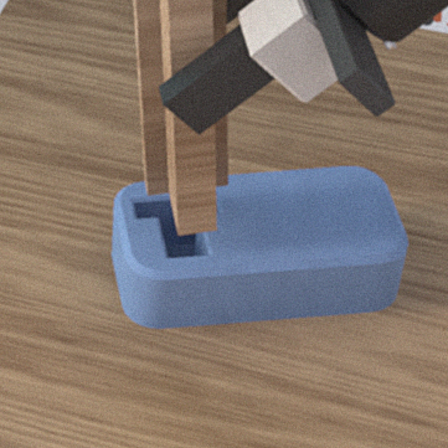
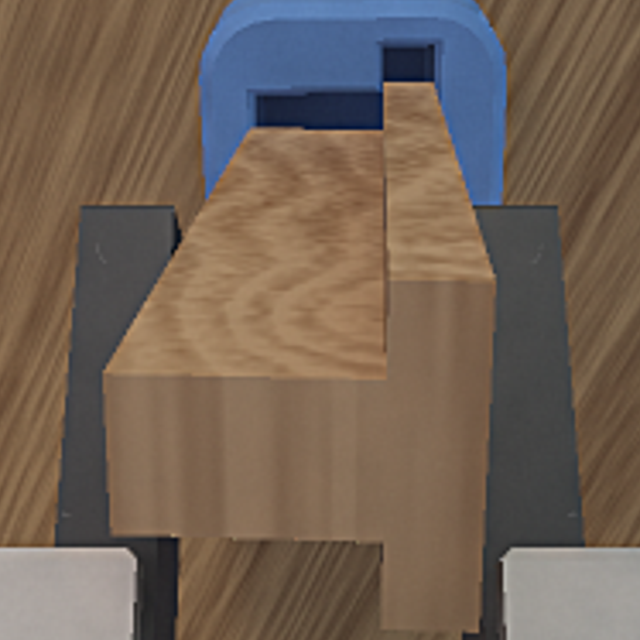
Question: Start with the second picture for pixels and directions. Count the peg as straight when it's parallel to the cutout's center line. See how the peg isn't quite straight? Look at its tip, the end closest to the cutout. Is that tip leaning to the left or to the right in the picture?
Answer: Right
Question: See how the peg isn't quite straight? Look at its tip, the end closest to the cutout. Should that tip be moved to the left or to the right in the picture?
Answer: Left
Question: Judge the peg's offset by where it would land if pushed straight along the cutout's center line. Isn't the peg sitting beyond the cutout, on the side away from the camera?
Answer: Yes
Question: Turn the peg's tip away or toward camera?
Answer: toward
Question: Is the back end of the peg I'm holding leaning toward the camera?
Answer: Yes.
